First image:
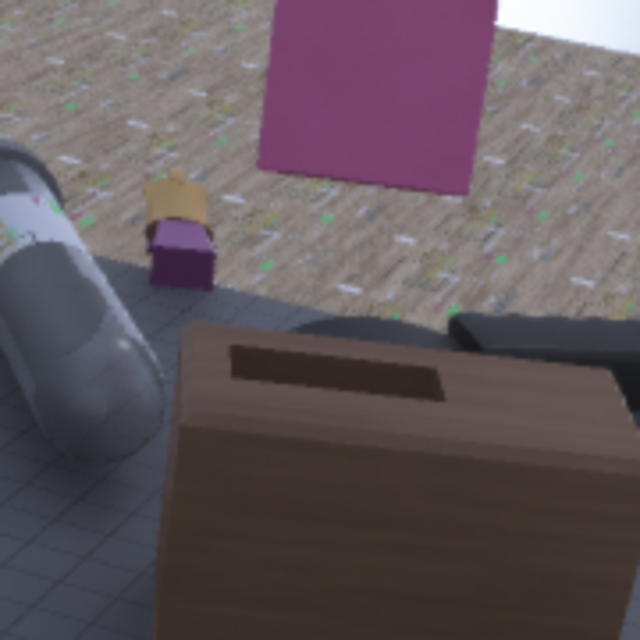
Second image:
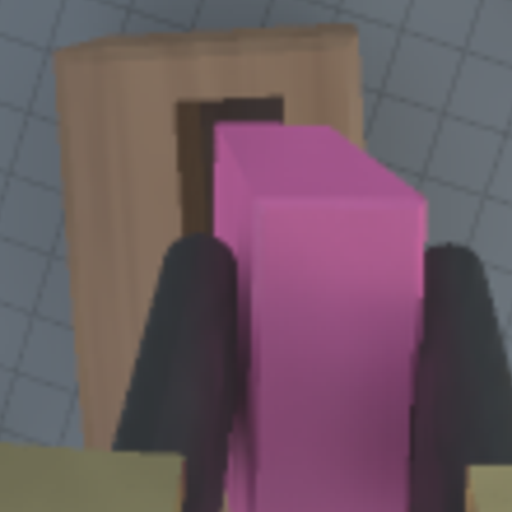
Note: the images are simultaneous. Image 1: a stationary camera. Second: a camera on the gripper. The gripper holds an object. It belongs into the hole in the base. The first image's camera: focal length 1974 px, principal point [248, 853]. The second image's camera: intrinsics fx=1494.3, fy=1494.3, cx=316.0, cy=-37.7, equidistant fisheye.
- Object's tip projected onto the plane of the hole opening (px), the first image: [333, 359]
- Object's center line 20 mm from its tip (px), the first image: [381, 36]
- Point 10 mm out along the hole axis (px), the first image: [346, 310]
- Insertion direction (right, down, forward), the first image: [-0.13, 0.82, 0.56]
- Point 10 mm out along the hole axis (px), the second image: [230, 236]
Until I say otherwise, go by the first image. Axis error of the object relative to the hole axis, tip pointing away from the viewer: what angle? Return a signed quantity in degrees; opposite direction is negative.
-7
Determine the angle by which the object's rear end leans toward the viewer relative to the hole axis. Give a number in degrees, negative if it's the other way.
-7
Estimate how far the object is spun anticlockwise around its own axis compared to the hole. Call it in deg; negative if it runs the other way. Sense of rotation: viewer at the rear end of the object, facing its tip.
-5
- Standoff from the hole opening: 28.3 mm
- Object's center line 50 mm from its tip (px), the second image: [319, 372]
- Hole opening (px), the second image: [235, 223]
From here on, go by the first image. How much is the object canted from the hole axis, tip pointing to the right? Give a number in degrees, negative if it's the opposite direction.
1
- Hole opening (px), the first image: [336, 372]
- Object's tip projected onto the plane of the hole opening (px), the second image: [278, 220]
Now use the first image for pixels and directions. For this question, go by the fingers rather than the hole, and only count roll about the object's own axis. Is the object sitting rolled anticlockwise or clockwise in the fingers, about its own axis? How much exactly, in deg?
Anticlockwise, 1°
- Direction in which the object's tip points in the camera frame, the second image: [-0.11, 0.02, 0.99]
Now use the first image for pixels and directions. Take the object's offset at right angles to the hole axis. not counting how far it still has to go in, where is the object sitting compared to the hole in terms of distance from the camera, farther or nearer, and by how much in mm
farther, 5.7 mm
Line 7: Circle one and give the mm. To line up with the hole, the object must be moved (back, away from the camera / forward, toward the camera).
Forward, toward the camera, 5.7 mm
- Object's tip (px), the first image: [361, 179]
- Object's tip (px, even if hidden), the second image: [268, 261]
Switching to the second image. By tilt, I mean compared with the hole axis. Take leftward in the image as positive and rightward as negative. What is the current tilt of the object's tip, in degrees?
8°
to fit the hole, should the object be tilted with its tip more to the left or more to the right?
right
